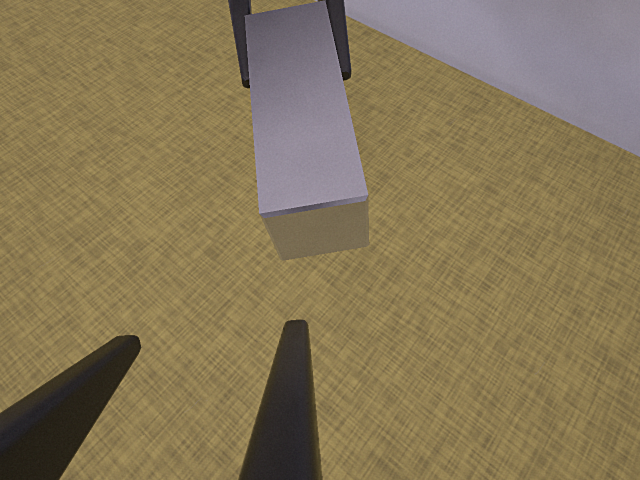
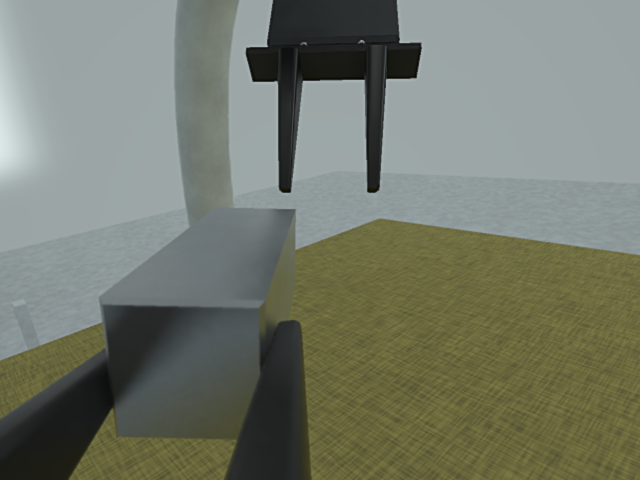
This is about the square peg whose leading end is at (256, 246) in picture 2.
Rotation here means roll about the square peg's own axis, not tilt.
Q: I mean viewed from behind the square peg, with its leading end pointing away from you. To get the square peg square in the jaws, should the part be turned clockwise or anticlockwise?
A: Anticlockwise

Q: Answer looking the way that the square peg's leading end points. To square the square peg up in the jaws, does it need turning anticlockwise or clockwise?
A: Anticlockwise

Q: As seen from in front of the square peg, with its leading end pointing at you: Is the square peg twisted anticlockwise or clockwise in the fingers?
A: Anticlockwise

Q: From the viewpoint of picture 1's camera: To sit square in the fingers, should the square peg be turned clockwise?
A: Yes

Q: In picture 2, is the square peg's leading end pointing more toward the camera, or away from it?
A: Away
